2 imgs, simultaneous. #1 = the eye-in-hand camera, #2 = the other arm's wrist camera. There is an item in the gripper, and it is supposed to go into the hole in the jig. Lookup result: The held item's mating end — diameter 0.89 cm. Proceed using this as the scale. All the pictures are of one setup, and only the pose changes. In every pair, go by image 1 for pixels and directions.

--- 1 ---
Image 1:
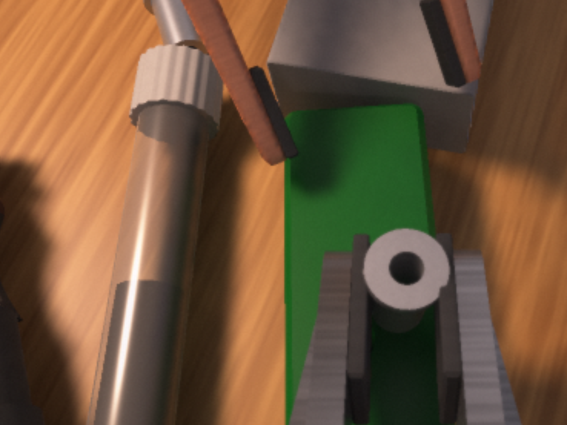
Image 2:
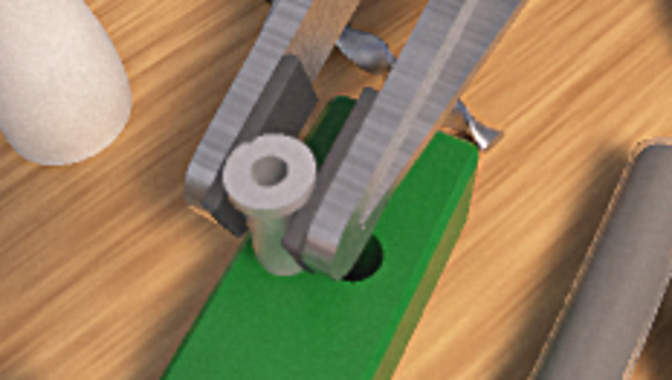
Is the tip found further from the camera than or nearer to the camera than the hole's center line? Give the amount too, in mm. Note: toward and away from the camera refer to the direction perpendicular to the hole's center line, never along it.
further, 4 mm
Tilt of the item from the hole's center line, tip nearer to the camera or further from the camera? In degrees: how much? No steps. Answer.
further, 2°
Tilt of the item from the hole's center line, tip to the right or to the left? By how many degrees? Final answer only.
left, 4°
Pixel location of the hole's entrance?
(347, 339)
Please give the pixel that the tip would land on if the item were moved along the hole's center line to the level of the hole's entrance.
(397, 310)
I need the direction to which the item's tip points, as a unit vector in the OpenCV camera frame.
[-0.07, 0.39, 0.92]

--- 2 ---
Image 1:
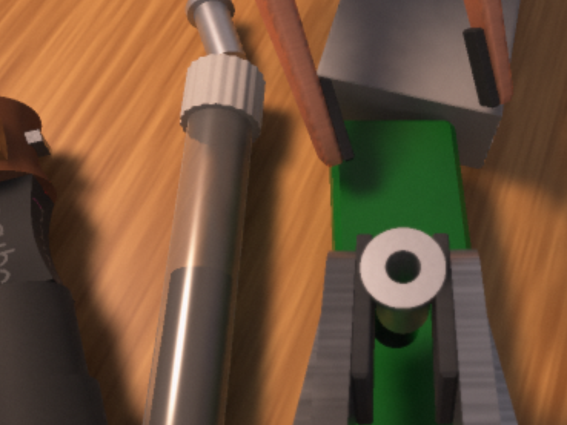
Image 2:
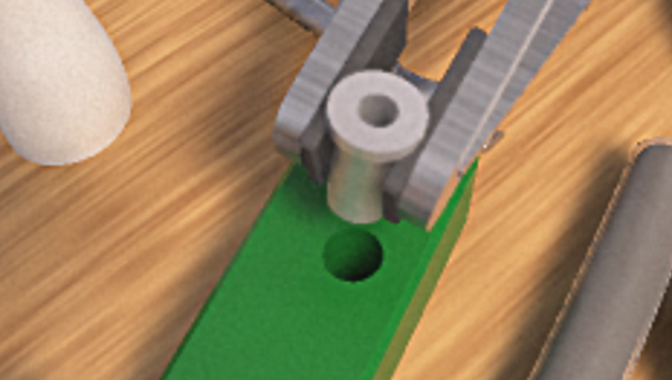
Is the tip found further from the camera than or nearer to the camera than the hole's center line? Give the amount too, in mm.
nearer, 2 mm
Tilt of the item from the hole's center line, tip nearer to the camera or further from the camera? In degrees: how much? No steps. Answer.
further, 4°
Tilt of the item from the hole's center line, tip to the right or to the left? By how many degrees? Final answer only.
right, 5°
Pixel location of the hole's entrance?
(395, 324)
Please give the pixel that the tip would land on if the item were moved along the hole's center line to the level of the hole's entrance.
(395, 333)
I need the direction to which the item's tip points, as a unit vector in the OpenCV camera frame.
[0.00, 0.41, 0.91]
